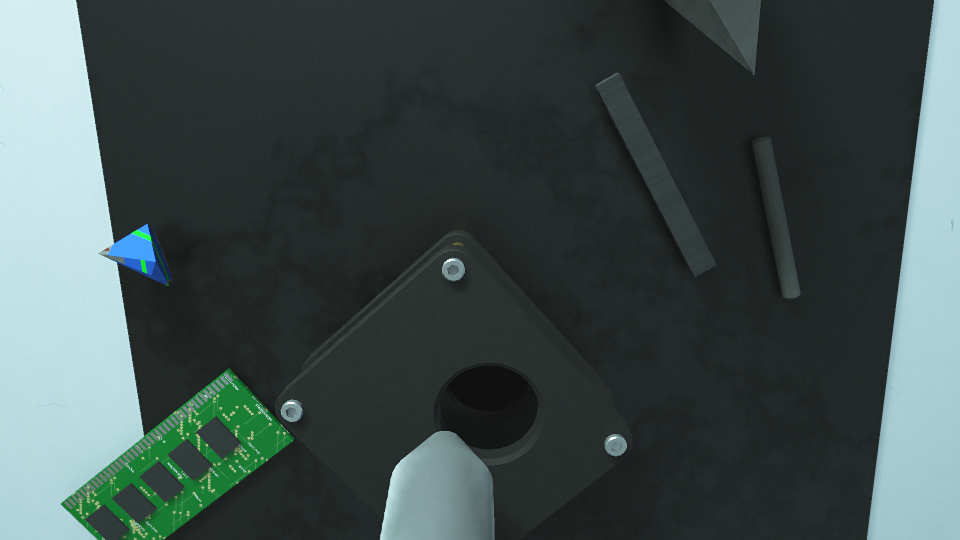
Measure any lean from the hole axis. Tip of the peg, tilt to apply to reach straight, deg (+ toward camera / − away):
-12°
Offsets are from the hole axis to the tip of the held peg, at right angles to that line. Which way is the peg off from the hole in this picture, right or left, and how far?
Left, 11 mm
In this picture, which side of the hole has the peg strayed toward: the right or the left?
It has strayed toward the left.
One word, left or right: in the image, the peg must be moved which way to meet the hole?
right
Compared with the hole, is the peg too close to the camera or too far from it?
Too far
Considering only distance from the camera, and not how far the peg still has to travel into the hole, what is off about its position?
It is too far from the camera
